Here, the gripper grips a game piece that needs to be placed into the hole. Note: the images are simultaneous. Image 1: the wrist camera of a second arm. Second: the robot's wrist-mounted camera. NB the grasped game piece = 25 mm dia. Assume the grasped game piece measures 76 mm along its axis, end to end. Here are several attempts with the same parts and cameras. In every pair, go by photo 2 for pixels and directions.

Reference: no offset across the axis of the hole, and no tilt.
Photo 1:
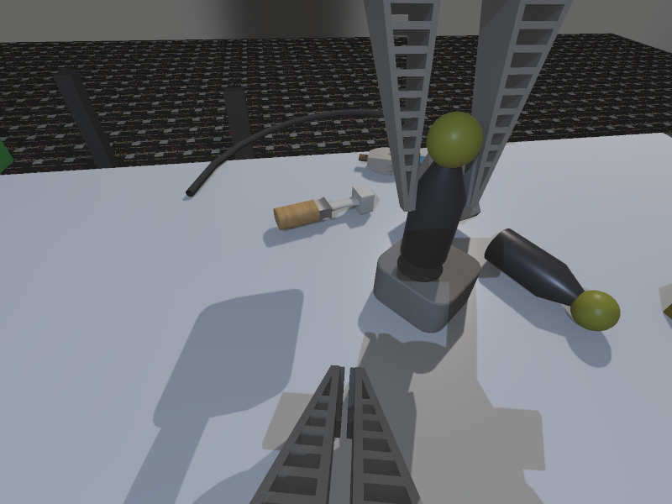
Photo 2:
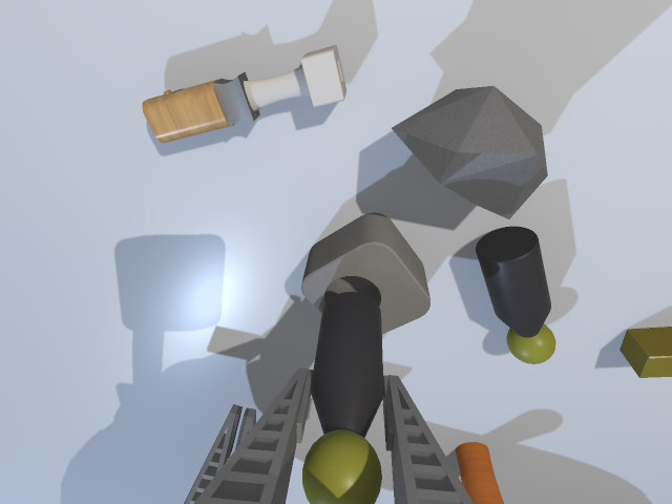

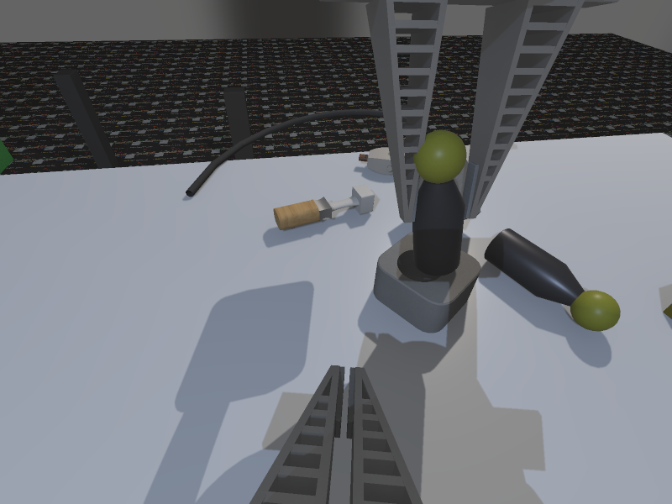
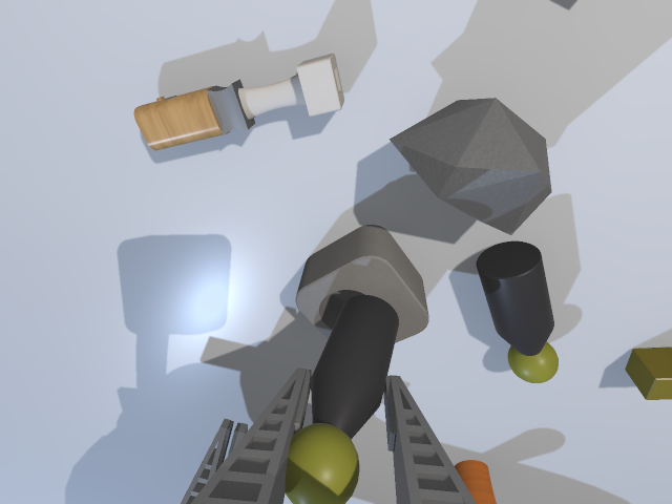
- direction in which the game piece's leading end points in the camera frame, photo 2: [0.29, -0.51, 0.81]
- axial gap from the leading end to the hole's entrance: 2.6 mm

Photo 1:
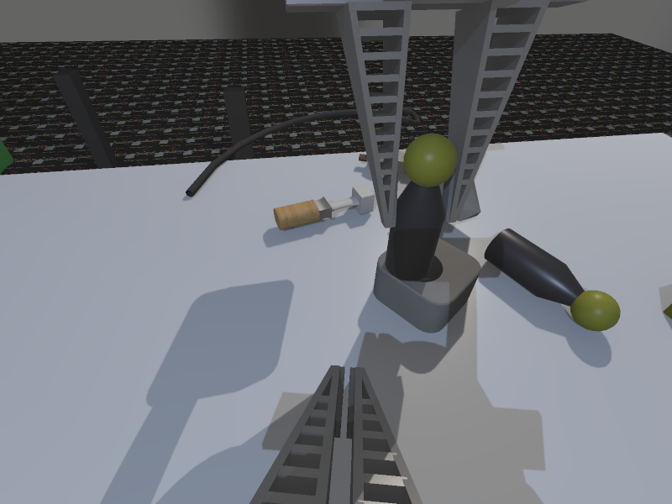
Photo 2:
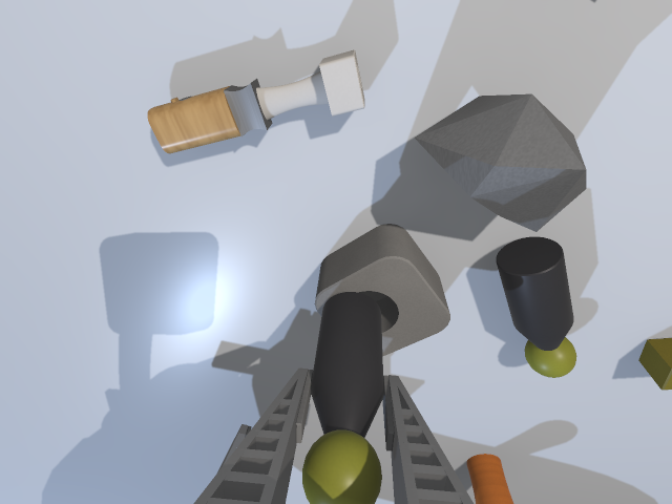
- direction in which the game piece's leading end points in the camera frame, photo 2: [0.08, -0.56, 0.82]
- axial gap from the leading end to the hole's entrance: 0.7 mm

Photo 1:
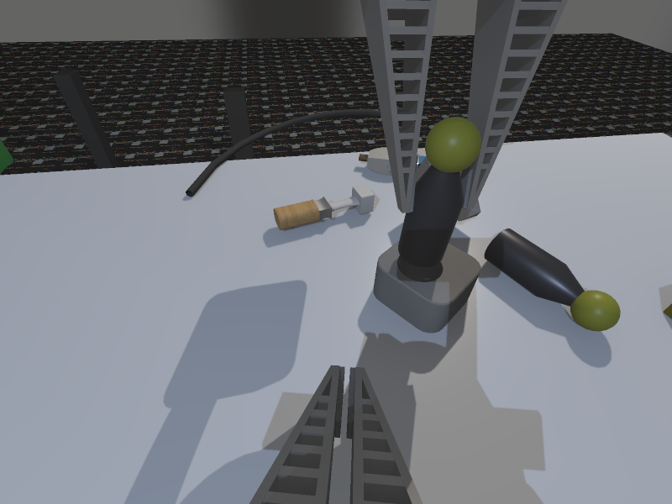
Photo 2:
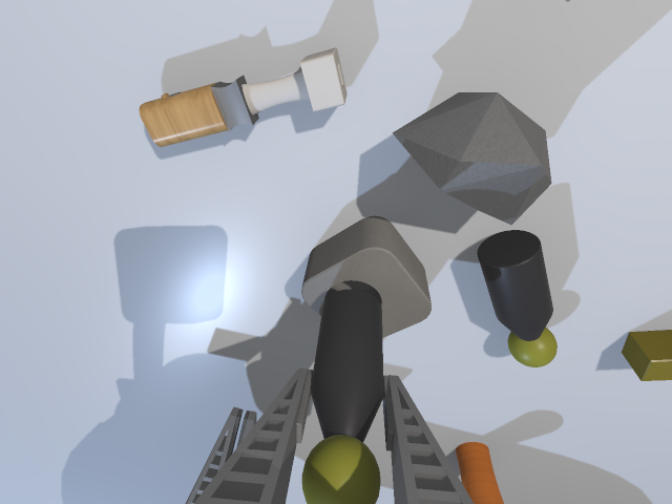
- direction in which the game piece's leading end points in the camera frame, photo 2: [0.08, -0.62, 0.78]
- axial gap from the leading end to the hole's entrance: 7.9 mm

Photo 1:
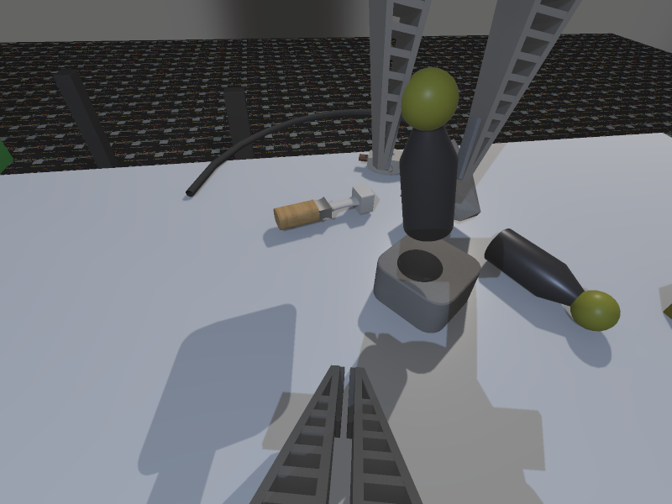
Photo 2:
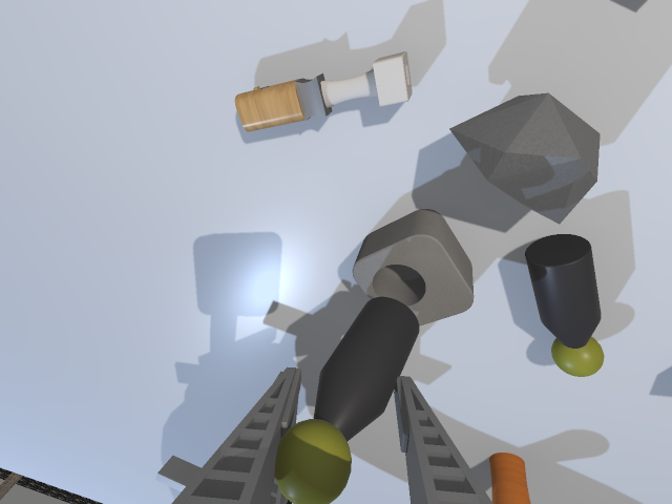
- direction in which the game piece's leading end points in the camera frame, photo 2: [0.46, -0.49, 0.74]
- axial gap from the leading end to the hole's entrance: 26.8 mm

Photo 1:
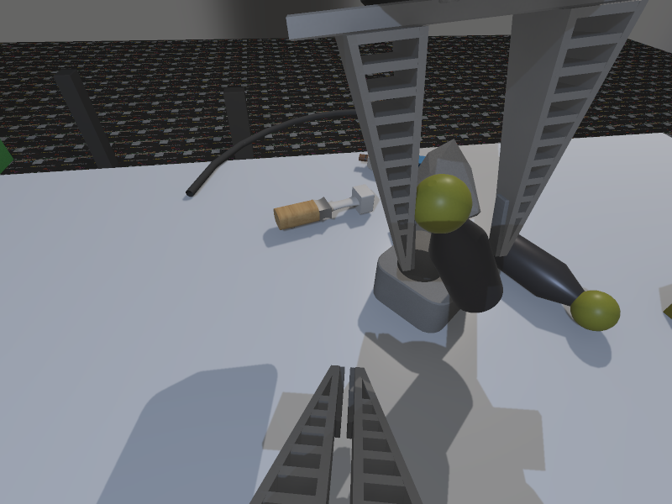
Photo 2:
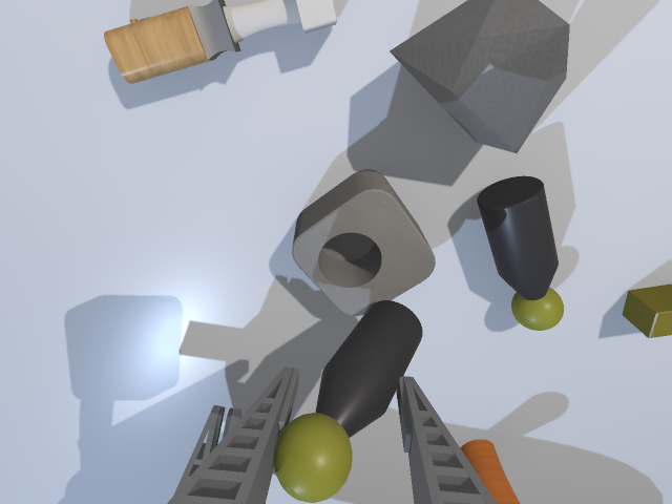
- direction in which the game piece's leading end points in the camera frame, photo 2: [0.48, -0.42, 0.77]
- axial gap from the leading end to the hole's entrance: 6.8 mm
